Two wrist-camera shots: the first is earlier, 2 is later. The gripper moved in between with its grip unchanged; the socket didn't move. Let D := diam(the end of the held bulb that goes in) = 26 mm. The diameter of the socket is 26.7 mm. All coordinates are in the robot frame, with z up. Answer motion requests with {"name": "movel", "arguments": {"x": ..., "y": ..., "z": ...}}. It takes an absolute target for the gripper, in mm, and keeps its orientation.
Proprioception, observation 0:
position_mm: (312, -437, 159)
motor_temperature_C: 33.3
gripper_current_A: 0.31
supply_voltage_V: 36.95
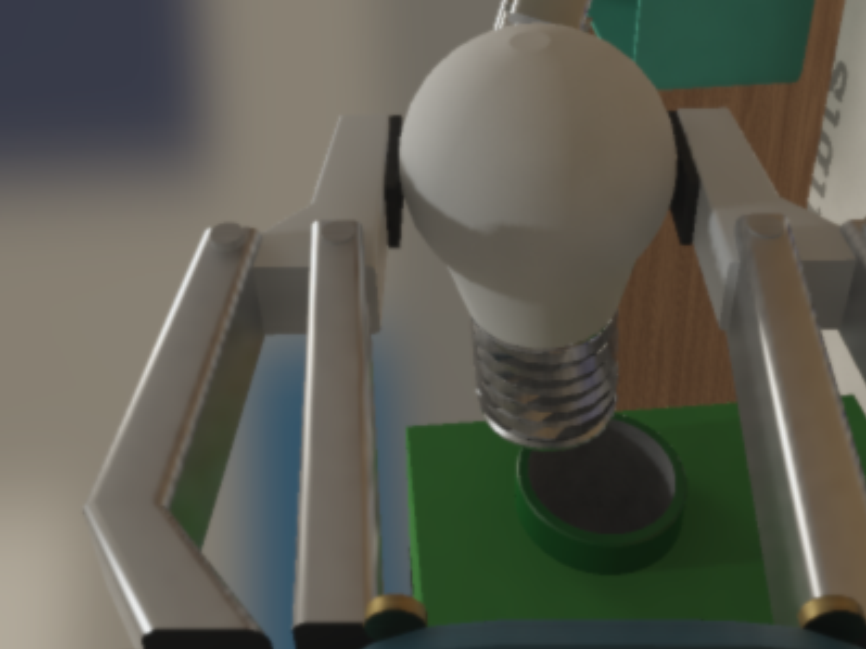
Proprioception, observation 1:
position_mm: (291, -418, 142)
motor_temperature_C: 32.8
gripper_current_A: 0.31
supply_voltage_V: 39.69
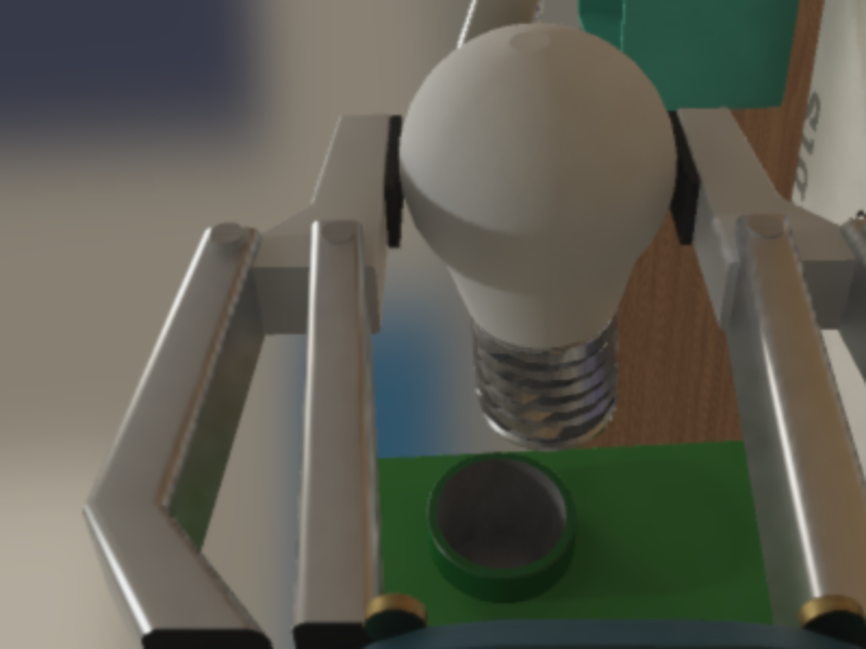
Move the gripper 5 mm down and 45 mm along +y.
{"name": "movel", "arguments": {"x": 291, "y": -373, "z": 137}}

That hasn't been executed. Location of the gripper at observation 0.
(312, -437, 159)

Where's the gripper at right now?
(291, -418, 142)
